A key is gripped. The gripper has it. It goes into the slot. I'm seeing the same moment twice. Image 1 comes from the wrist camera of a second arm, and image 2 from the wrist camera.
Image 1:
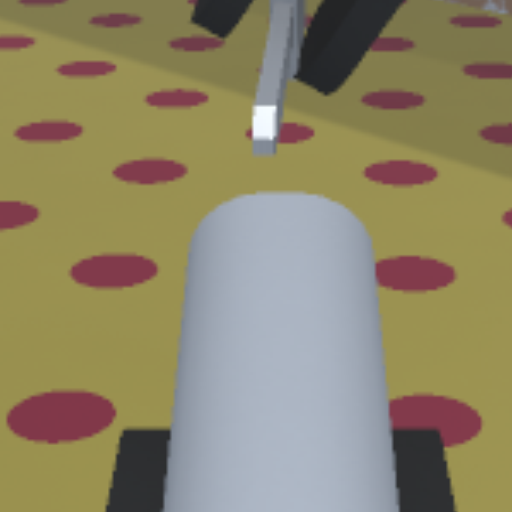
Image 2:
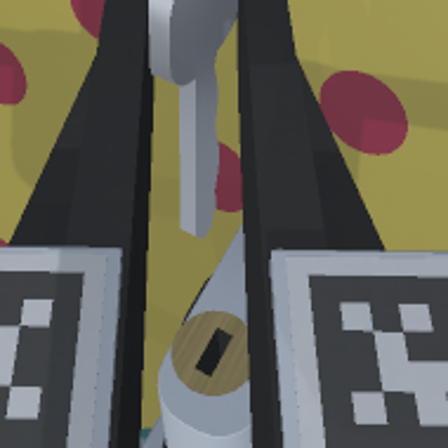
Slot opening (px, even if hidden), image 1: x=259, y=297
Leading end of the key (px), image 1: x=262, y=147
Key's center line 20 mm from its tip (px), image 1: x=277, y=65
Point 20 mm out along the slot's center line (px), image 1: x=262, y=177
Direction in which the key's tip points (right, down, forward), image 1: [-0.07, 0.42, -0.91]
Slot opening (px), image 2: x=214, y=351
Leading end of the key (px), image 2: x=199, y=229
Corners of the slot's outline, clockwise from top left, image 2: x=217, y=327, x=233, y=335, x=211, y=377, x=194, y=368
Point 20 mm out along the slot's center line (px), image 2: x=203, y=259
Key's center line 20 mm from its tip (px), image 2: x=200, y=119
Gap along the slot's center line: 0.026 m
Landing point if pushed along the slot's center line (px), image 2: x=214, y=351
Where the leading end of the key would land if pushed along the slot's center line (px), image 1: x=259, y=297
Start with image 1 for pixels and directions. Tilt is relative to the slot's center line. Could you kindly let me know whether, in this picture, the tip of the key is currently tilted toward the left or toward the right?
The tip is tilted toward the left.
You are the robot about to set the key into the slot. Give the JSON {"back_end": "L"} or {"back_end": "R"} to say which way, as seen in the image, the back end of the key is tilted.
{"back_end": "R"}
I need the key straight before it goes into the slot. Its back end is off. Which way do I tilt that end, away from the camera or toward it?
Toward the camera.
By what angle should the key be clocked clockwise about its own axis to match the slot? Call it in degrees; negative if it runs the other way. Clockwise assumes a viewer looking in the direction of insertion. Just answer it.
0
